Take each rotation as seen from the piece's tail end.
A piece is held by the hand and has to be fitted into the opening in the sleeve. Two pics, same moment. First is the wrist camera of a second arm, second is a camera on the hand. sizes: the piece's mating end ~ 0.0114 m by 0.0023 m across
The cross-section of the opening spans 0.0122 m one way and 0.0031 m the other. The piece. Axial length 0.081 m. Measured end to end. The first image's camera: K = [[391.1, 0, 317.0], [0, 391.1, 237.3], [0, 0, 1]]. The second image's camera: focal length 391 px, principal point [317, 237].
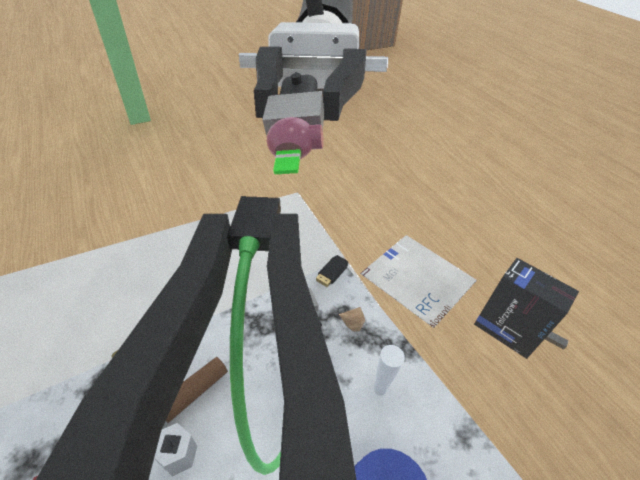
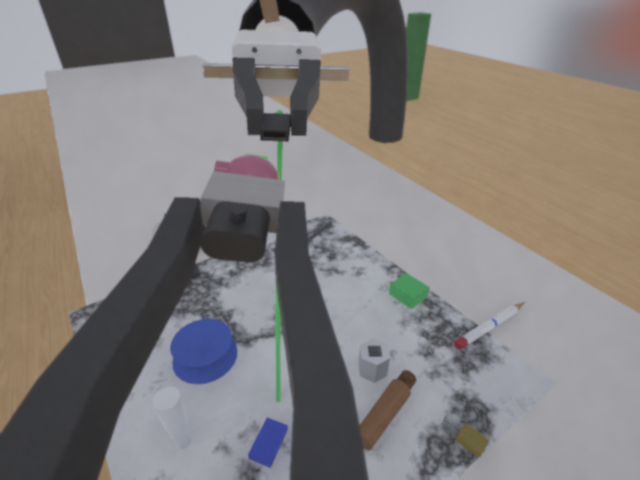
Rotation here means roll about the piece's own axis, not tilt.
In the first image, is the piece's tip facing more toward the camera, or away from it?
Toward
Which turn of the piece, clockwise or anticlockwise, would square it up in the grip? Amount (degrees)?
7° anticlockwise
